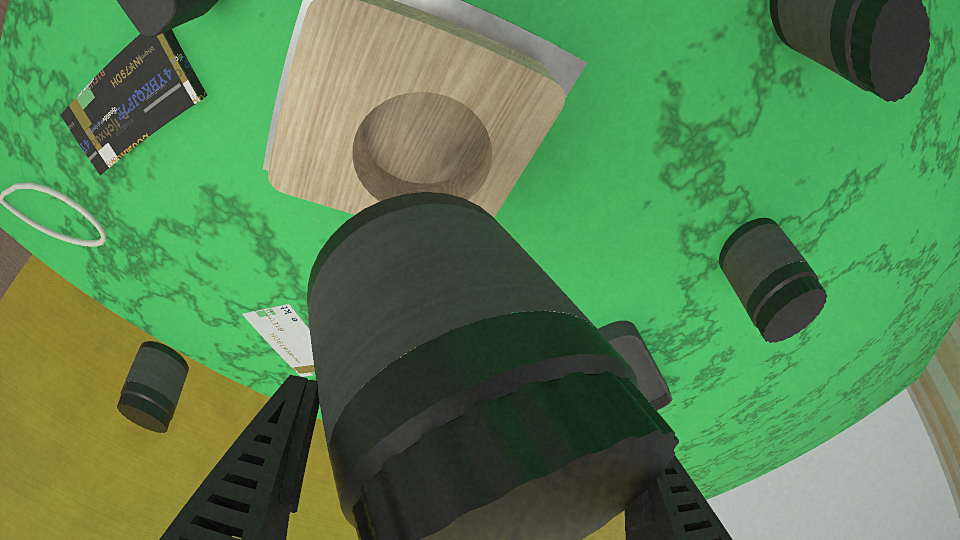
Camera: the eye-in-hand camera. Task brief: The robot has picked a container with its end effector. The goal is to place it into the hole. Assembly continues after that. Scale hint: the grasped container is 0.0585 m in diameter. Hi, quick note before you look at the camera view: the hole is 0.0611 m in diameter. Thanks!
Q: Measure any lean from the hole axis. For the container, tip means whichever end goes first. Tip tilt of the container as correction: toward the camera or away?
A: As correction, the tip should be tilted 11.7° toward the camera.

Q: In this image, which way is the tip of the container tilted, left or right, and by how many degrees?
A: Left, 17.2 degrees

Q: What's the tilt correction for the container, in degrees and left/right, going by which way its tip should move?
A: 17.2° right

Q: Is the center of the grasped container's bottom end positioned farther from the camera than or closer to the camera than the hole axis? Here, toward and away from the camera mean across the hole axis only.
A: Closer

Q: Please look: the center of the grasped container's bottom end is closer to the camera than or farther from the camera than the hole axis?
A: Closer

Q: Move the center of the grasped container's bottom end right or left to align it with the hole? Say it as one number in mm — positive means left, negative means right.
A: 0.7

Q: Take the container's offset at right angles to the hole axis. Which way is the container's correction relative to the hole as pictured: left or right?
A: Left
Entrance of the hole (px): (421, 158)
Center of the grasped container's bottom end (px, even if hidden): (413, 288)
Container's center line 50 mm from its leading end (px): (485, 436)
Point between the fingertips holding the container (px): (478, 411)
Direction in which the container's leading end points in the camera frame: [-0.38, -0.53, 0.75]
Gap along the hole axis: 80.0 mm
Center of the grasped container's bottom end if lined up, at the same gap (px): (410, 296)
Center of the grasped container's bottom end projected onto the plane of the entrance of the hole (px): (424, 151)
